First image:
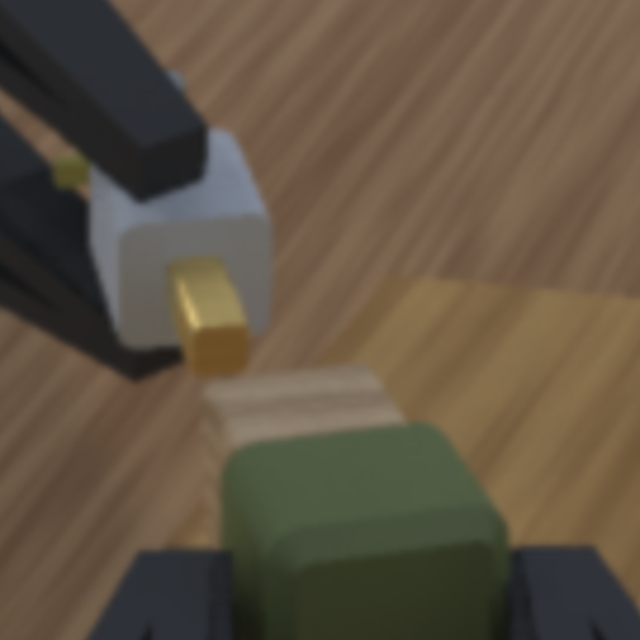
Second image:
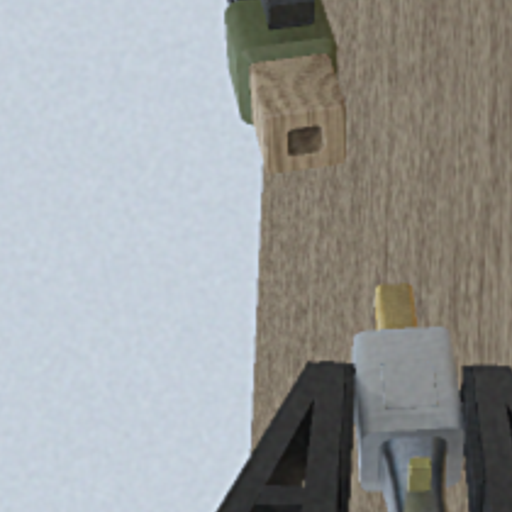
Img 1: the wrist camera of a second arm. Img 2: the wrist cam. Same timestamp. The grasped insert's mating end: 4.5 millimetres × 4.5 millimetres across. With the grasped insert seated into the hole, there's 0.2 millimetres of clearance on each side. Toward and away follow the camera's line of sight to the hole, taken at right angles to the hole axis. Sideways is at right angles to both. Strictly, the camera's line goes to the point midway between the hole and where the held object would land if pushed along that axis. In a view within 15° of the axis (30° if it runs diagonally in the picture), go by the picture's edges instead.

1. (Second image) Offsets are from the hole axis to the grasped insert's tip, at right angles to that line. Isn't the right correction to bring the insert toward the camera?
Yes
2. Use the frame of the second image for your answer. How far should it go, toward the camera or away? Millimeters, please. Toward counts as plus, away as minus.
+2.8 mm
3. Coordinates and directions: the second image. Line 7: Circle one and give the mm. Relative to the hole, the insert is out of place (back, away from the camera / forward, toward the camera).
Back, away from the camera, 2.8 mm
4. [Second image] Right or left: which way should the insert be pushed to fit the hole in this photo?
It should be pushed to the left.
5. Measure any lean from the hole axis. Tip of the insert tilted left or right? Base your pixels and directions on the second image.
Right
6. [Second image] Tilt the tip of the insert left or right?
Left
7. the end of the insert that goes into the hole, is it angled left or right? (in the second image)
right
